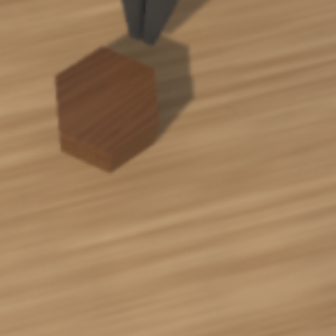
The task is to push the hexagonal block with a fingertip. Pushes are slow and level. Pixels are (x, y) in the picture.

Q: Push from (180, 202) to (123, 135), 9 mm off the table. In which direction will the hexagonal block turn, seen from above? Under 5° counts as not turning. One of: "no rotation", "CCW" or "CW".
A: no rotation
